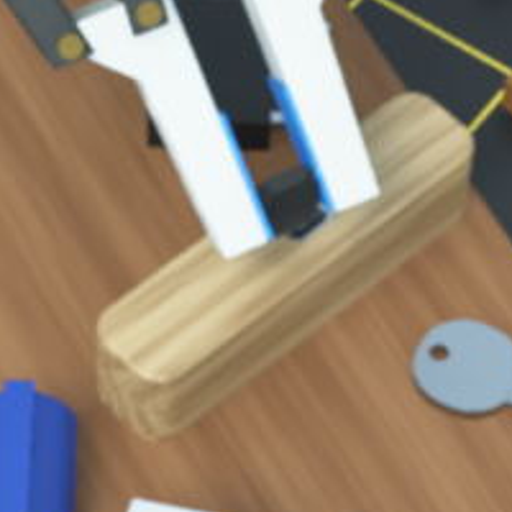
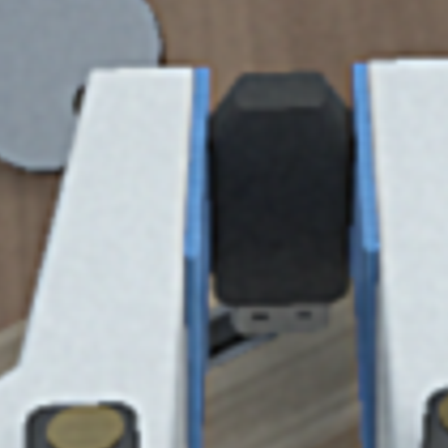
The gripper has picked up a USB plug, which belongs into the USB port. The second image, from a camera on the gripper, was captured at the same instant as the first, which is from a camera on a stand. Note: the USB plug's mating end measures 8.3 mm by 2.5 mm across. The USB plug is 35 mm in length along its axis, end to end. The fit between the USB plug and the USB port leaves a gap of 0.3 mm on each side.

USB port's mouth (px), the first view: (308, 223)
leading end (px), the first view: (287, 227)
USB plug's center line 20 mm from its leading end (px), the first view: (287, 200)
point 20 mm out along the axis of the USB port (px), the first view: (314, 159)
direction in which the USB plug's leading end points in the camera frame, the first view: [0.00, 0.17, 0.99]
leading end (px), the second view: (281, 320)
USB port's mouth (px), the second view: (232, 328)
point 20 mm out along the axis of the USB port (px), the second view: (177, 291)
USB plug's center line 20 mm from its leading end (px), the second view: (281, 196)
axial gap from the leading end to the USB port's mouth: 1 mm
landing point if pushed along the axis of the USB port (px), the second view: (284, 322)
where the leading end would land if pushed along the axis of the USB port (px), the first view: (286, 231)

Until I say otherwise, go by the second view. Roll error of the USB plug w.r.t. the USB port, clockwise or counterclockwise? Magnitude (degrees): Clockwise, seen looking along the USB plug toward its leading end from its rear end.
clockwise, 20°

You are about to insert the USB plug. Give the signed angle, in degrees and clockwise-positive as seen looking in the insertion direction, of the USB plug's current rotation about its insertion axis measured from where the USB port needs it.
+20°

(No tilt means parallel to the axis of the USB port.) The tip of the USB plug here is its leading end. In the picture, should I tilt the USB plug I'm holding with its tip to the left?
No

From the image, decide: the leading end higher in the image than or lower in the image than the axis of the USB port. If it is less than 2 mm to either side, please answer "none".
none

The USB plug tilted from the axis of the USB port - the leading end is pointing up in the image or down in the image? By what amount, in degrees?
down, 20°

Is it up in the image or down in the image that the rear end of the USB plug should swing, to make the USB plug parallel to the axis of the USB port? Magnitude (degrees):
down, 20°
